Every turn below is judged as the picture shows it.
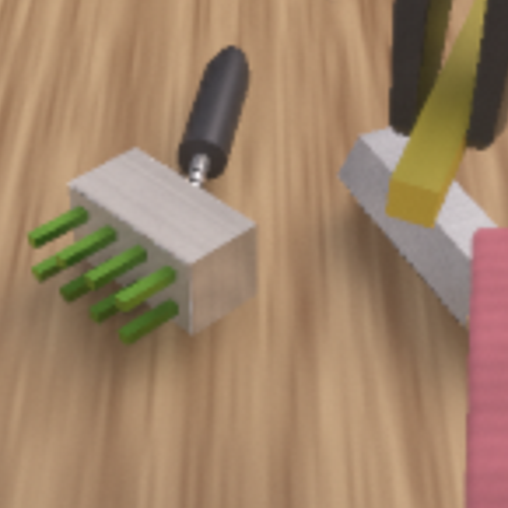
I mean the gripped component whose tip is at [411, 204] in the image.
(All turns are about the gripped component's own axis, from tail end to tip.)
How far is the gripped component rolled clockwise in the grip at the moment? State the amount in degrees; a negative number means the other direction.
5

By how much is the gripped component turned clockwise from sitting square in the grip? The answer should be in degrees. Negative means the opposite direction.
5
